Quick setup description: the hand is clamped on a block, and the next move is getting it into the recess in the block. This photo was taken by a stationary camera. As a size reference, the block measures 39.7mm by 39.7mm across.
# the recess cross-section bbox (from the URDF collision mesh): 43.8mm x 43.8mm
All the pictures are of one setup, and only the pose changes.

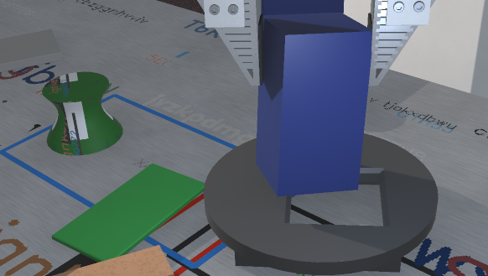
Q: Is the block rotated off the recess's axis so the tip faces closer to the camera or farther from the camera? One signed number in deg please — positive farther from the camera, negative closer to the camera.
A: -10.3
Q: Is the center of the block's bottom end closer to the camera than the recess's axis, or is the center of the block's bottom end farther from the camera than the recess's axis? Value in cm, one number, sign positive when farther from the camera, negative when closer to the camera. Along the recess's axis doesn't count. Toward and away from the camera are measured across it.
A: 0.75
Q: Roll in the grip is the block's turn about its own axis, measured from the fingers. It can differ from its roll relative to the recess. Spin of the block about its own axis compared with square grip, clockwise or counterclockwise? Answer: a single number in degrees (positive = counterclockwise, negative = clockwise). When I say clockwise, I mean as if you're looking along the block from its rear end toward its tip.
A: 19.7
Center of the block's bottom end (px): (304, 176)
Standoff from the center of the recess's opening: 0.52 cm

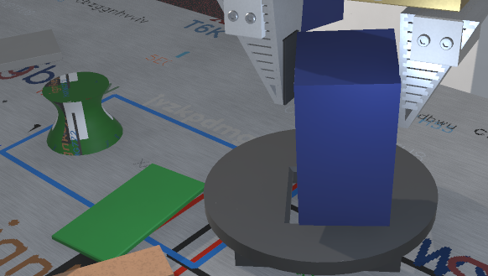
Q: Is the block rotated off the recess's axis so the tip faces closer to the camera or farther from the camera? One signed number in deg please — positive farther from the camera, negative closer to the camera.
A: 7.4
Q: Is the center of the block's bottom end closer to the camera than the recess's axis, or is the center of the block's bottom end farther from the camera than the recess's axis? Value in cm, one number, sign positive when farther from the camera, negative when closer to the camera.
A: -1.21
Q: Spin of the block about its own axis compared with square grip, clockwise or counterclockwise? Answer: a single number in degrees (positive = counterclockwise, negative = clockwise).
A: 23.0
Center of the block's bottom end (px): (342, 195)
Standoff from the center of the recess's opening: 0.83 cm

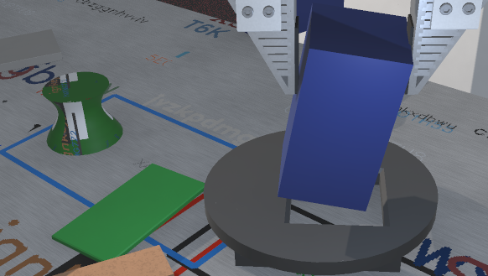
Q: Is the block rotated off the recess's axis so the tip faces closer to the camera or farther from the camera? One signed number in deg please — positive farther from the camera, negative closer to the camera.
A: 4.2
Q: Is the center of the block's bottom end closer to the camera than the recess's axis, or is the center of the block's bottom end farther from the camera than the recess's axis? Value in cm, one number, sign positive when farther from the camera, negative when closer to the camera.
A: -0.76
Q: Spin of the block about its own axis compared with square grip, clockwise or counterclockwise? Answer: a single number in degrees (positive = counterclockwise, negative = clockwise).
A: -0.4
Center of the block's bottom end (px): (322, 176)
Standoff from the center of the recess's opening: 1.55 cm

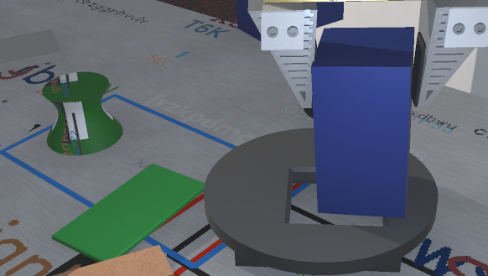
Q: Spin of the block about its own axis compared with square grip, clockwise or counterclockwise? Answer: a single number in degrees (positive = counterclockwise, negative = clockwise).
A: -11.7
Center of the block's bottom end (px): (364, 190)
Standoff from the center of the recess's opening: 0.13 cm

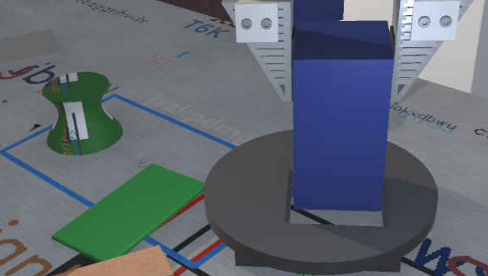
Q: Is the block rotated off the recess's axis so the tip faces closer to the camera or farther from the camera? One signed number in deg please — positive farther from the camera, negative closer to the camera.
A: 0.0
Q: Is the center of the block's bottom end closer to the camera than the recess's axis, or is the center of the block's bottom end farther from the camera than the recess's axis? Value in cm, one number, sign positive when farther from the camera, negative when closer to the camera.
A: 0.00
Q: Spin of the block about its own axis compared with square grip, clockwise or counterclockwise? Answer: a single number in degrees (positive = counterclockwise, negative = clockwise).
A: 0.0
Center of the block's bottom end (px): (336, 185)
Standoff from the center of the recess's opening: 0.52 cm
